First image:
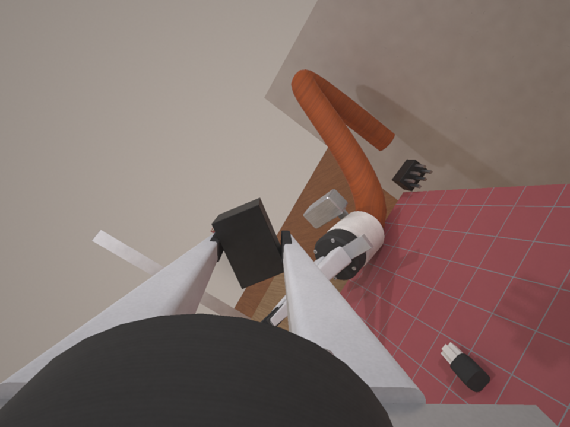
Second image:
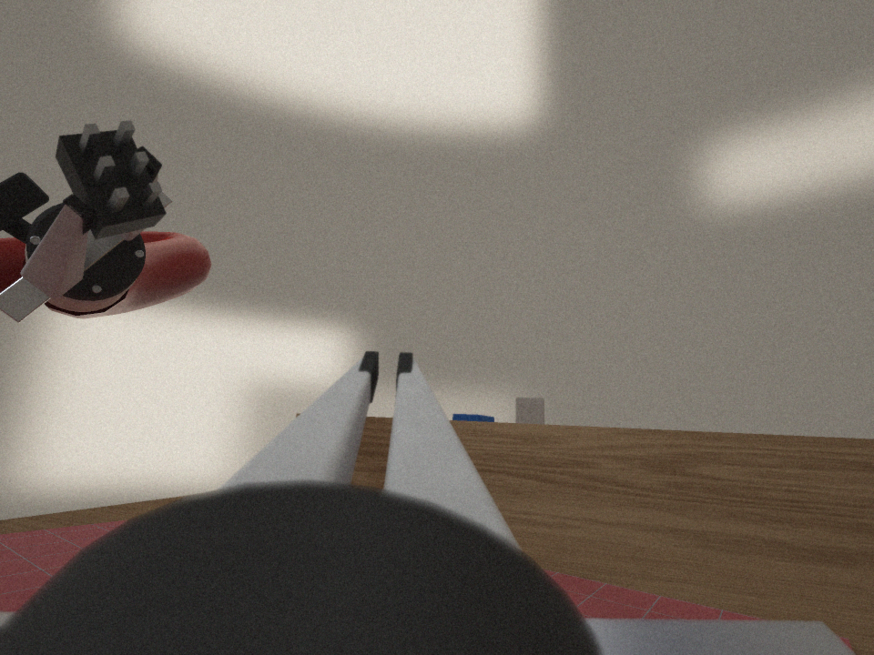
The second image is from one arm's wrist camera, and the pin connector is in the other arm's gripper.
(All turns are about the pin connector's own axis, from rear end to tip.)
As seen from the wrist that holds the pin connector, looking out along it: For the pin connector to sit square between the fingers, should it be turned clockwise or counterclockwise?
clockwise
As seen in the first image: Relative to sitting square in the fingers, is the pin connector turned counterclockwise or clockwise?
counterclockwise
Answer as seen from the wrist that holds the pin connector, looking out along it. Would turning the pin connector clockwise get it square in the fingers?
yes
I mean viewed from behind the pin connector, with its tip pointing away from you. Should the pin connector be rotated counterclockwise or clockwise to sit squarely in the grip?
clockwise
